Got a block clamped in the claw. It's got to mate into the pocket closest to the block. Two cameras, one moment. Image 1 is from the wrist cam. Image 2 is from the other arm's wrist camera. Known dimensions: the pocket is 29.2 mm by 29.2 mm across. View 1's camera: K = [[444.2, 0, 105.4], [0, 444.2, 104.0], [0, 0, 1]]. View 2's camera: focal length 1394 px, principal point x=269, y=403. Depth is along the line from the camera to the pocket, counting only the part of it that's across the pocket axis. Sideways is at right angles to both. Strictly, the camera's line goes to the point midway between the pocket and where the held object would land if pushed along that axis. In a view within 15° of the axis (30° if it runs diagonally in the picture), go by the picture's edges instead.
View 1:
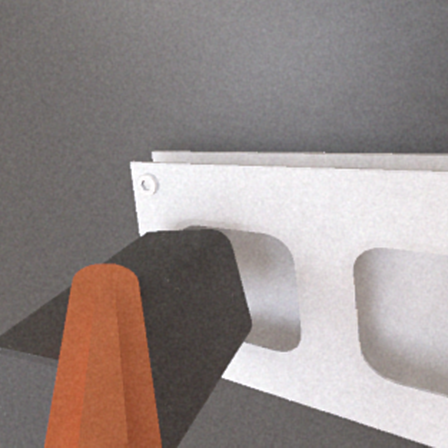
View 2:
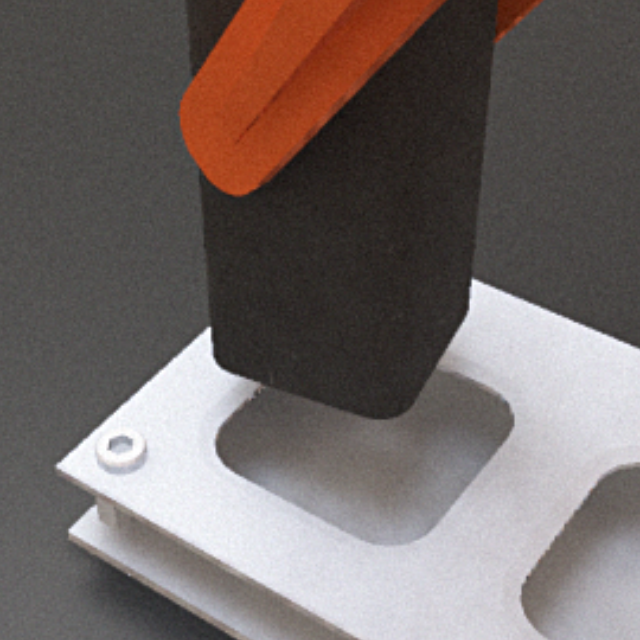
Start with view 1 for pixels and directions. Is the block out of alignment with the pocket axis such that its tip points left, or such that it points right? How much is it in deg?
1° right

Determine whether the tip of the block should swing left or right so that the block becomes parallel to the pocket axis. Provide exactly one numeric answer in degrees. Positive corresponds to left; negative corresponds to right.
+1

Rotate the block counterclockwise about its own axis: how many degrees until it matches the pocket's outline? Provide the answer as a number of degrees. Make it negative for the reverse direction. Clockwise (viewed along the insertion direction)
-9

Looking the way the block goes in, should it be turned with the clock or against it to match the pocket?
With it

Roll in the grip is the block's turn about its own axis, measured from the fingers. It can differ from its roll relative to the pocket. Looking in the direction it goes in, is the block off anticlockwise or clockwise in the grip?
anticlockwise
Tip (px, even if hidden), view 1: x=193, y=279
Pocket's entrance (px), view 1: x=234, y=287
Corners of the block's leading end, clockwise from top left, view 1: x=141, y=232, x=226, y=230, x=253, y=333, x=164, y=322
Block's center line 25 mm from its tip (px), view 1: x=136, y=338
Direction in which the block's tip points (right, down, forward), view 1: [0.60, -0.15, 0.79]
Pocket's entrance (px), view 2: x=365, y=423
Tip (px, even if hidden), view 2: x=342, y=333
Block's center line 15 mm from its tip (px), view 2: x=343, y=231
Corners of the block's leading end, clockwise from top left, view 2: x=296, y=251, x=471, y=301, x=394, y=427, x=207, y=365
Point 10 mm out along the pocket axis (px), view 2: x=368, y=362
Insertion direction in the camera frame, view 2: [0.02, 0.70, 0.71]
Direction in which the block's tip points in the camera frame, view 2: [0.03, 0.71, 0.70]
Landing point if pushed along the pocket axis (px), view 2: x=341, y=379
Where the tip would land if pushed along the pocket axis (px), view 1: x=206, y=265

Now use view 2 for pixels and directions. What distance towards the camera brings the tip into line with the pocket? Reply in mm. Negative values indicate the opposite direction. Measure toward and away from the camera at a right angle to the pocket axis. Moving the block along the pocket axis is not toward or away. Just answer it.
+7.4

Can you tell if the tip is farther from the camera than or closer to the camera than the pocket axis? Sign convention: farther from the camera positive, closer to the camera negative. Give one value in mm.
+7.4

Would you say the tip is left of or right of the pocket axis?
Left

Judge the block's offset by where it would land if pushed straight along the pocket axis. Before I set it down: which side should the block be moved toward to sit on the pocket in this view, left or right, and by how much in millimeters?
Right, 3.1 millimeters
